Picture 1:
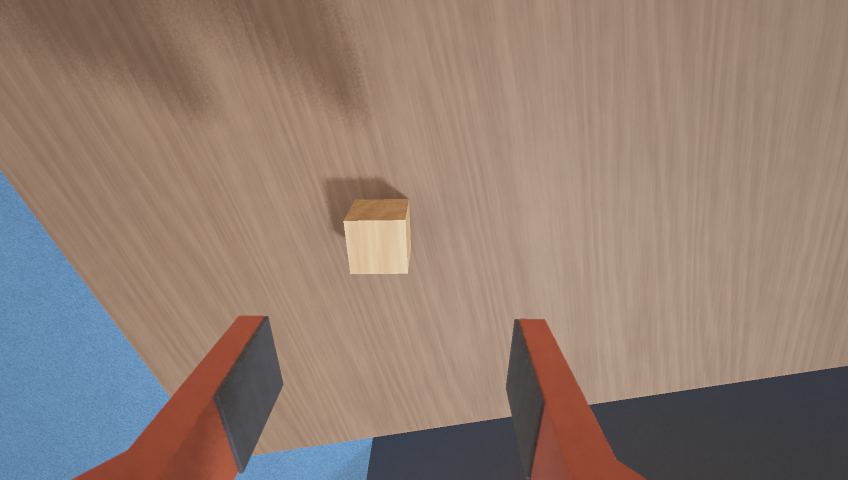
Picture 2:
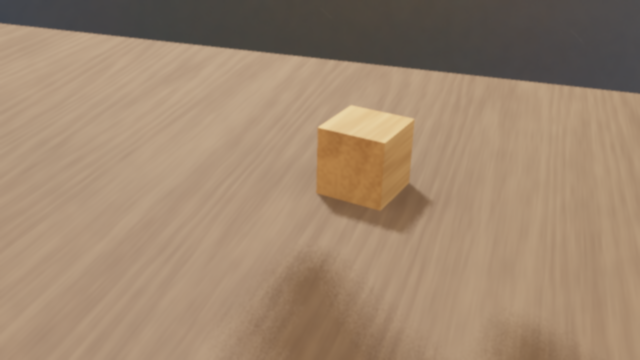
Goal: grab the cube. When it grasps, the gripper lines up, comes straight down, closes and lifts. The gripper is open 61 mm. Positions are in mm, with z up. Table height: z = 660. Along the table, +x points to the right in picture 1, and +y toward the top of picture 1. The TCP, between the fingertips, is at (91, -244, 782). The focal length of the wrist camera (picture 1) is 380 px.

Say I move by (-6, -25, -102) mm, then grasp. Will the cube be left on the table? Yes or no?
No

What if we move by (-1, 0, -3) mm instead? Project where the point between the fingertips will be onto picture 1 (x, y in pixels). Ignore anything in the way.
(387, 346)

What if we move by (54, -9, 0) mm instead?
(593, 383)

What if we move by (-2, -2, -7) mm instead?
(387, 340)

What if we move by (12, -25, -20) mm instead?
(435, 369)

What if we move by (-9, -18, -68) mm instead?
(388, 276)

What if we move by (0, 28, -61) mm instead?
(405, 181)

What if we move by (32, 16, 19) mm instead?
(541, 362)

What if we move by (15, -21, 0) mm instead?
(447, 410)
